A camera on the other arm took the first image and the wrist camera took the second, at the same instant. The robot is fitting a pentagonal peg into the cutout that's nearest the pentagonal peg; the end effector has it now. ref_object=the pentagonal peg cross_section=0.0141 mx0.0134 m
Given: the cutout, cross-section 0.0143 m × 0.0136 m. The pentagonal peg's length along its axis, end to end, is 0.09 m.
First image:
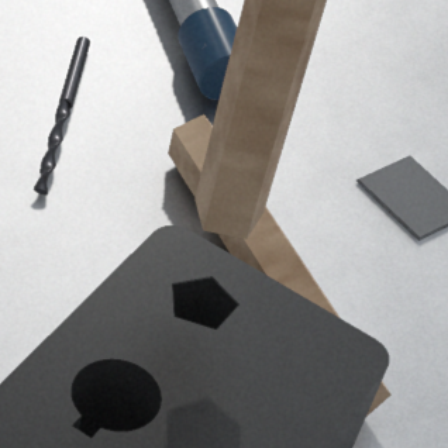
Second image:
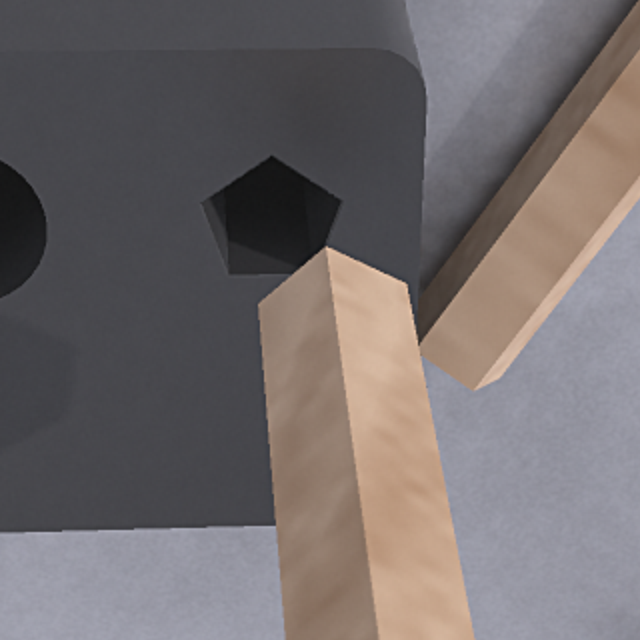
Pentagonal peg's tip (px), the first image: (228, 213)
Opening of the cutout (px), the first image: (202, 301)
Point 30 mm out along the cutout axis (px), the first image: (230, 200)
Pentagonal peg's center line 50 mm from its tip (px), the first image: (282, 14)
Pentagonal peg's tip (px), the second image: (335, 314)
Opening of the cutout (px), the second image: (271, 223)
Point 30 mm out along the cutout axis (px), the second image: (286, 380)
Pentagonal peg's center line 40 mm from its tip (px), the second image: (370, 572)
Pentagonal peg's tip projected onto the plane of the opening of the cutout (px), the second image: (320, 207)
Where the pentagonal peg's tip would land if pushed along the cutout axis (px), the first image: (208, 284)

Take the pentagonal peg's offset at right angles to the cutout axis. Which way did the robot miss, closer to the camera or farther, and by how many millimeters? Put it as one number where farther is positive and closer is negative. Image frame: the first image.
+5.3 mm

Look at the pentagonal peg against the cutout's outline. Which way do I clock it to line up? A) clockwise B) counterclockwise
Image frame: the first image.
A

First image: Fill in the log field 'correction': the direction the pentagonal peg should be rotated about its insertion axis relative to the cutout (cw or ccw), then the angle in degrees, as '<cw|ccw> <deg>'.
cw 8

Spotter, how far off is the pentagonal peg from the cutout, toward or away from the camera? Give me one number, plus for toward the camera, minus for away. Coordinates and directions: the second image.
+1.2 mm

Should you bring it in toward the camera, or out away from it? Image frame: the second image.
Out away from it
